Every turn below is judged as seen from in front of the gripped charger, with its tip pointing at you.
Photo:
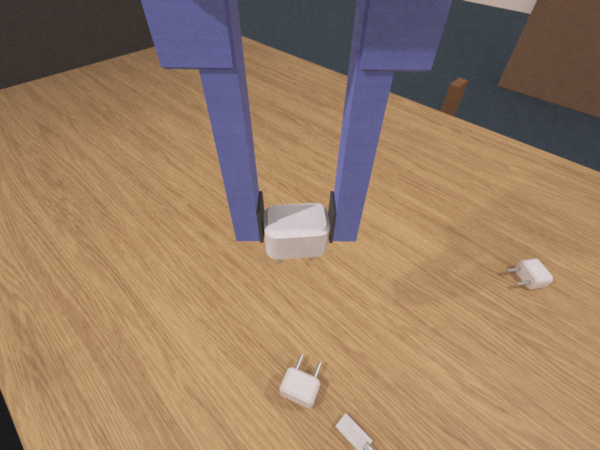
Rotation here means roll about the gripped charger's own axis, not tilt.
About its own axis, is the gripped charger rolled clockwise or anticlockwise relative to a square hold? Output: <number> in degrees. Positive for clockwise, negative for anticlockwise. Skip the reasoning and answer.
5.7
